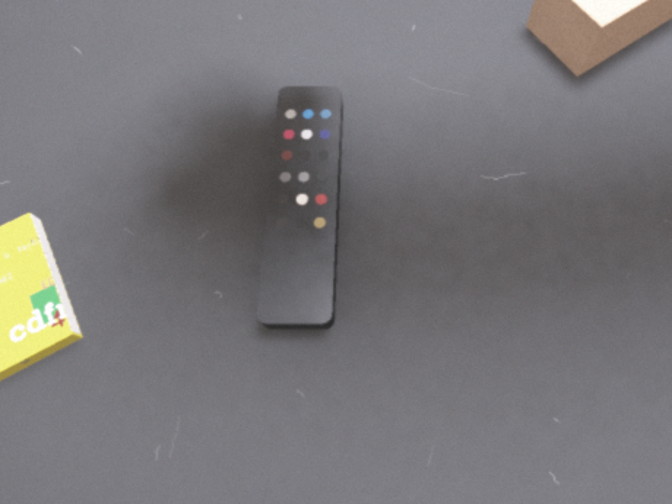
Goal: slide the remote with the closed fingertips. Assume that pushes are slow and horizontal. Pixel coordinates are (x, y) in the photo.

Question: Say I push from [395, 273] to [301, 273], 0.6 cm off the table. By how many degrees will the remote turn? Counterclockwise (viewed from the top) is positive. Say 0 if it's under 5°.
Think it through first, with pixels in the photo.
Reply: In the photo, it goes mostly left.
The center of mass is at [304, 199].
The push's line passes below the center of mass.
Pushing left, below the center of mass, turns it clockwise.
Answer: -19
